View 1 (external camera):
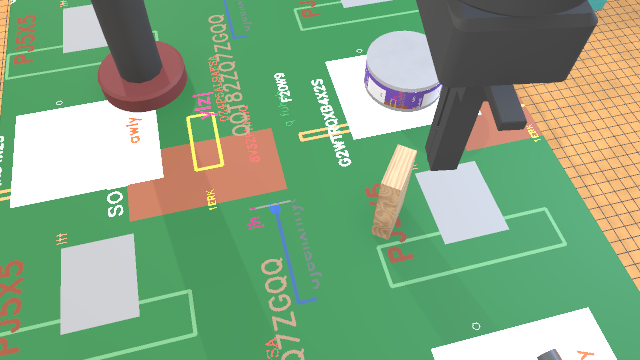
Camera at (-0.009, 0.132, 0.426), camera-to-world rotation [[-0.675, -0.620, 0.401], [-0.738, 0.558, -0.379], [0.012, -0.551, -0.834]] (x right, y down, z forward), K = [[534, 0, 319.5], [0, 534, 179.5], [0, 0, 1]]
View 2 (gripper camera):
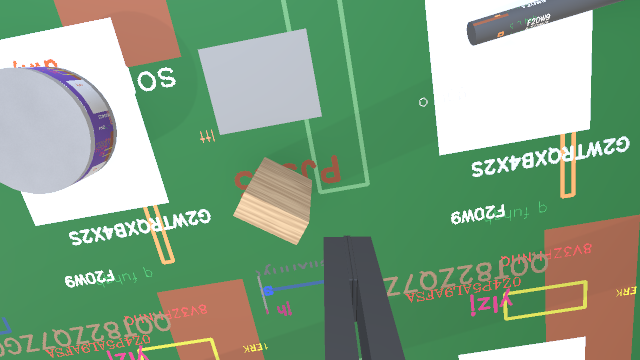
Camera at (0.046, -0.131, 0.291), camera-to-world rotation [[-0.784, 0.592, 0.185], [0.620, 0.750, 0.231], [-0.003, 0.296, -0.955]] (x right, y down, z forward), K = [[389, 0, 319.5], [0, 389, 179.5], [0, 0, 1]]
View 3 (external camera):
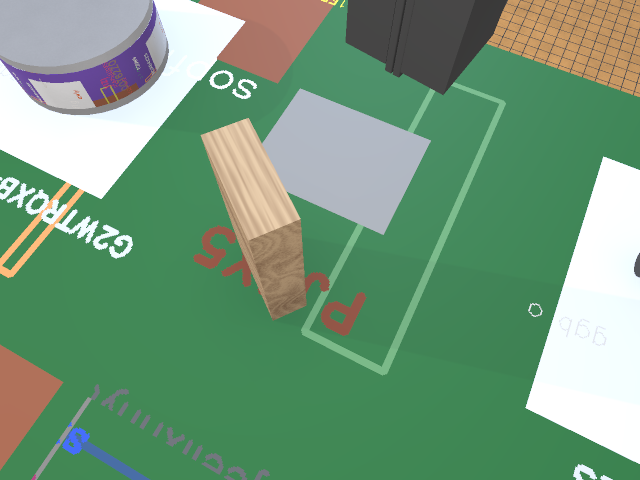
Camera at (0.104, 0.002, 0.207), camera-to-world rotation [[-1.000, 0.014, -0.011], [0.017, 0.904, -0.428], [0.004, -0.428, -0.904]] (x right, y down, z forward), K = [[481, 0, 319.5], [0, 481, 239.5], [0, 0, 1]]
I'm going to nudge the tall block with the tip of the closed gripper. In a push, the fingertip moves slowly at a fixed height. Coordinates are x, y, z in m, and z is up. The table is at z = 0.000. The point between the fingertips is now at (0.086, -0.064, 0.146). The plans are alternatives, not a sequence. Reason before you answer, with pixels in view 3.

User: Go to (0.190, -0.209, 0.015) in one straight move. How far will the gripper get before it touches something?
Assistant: Path of the gripper's tip: (417, 46) to (155, 43)
Height above the table: 0.146 m to 0.015 m
After 0.203 m, a finger hits the can at (133, 31).
Answer: About 0.203 m

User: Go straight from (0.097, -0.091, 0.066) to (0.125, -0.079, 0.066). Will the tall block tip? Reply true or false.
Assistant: Center of mass: (262, 234)
Path: (333, 170) to (250, 203)
The push is 0.066 m up, and the edge of the base is 0.008 m past the center of mass.
Tipping takes table friction over about 0.1, and most tables have more.
Answer: true
